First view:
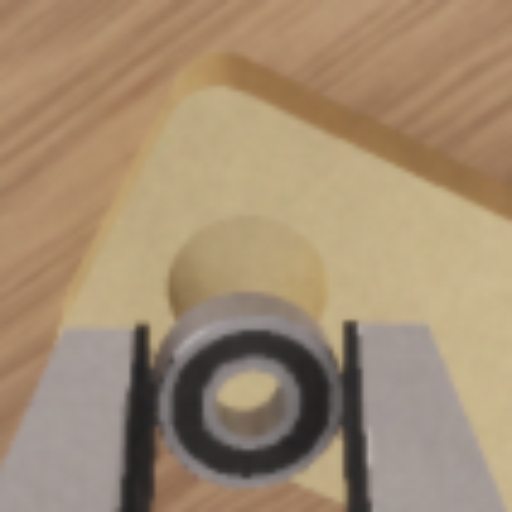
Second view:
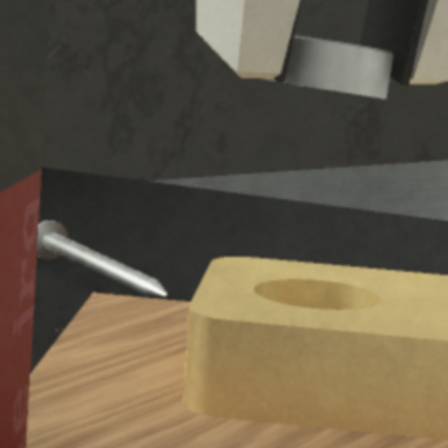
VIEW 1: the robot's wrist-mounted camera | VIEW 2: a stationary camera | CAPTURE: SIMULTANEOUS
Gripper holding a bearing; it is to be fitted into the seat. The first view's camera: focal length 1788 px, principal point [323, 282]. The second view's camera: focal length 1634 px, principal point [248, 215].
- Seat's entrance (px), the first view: [248, 290]
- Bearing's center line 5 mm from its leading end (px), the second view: [328, 53]
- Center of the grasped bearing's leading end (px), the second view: [323, 89]
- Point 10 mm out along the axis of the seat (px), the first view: [247, 328]
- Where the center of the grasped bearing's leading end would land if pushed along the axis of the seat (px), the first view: [246, 260]
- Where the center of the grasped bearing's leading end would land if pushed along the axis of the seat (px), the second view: [306, 287]
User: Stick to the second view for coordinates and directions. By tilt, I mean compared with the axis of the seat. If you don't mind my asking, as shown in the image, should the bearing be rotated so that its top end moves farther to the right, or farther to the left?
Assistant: Its top end should move 4° farther to the left.
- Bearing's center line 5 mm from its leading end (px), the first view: [250, 398]
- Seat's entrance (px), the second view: [317, 293]
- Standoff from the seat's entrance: 28.2 mm
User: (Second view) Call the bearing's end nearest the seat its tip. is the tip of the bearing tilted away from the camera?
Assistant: no
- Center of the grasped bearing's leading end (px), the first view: [244, 377]
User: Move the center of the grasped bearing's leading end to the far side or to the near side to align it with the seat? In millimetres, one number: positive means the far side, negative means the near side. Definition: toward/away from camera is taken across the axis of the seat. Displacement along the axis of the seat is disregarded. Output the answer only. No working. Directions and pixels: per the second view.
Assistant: -3.1
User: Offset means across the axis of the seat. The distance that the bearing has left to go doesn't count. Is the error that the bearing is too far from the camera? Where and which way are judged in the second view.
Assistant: Yes
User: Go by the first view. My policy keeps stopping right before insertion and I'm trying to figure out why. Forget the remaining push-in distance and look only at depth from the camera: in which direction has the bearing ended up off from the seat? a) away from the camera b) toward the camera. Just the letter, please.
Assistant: b
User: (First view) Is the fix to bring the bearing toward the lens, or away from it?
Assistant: Away from the lens, 3.5 mm.
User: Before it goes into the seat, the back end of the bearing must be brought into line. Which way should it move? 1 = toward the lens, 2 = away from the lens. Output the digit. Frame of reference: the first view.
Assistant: 2
